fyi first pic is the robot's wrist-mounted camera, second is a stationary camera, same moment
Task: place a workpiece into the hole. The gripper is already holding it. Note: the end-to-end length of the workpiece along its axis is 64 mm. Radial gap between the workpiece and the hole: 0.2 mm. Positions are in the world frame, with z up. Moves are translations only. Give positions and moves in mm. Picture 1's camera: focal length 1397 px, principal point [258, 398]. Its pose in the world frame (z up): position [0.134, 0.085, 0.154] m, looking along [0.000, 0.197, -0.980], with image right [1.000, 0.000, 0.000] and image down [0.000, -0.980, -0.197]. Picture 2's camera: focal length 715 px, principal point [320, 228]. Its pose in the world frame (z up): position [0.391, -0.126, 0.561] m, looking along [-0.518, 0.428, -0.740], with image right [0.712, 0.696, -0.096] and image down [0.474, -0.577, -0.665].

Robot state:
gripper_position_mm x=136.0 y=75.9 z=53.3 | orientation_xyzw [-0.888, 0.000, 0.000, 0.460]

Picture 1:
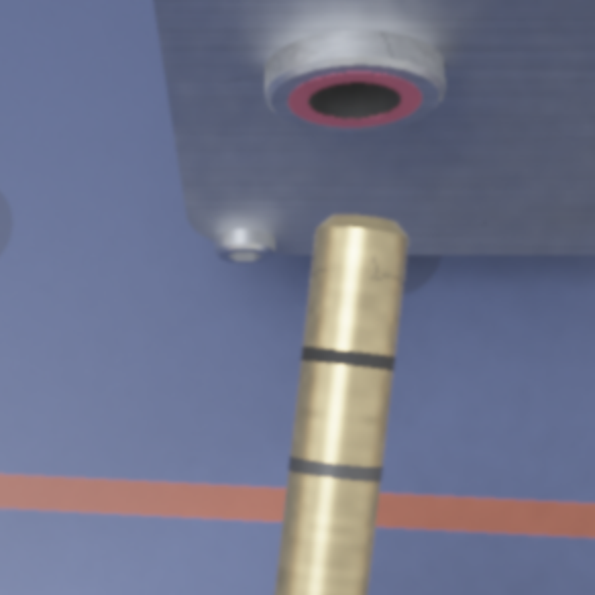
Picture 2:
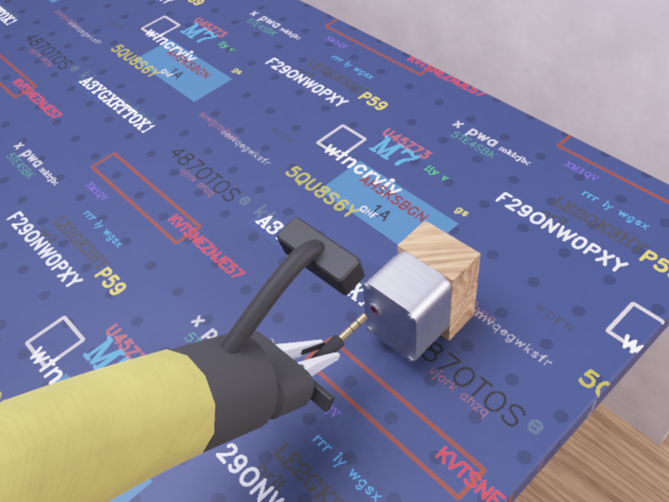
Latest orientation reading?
[-0.888, 0.000, 0.000, 0.460]
